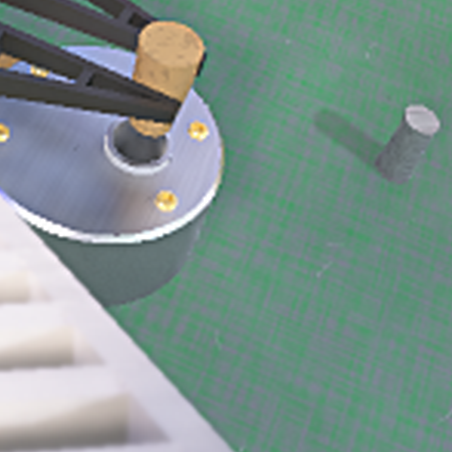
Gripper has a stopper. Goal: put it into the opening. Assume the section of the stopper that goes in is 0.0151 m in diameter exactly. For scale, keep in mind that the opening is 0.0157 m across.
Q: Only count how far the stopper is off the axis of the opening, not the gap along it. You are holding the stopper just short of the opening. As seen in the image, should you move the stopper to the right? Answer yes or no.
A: No
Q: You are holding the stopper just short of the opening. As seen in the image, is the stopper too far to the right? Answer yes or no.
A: Yes
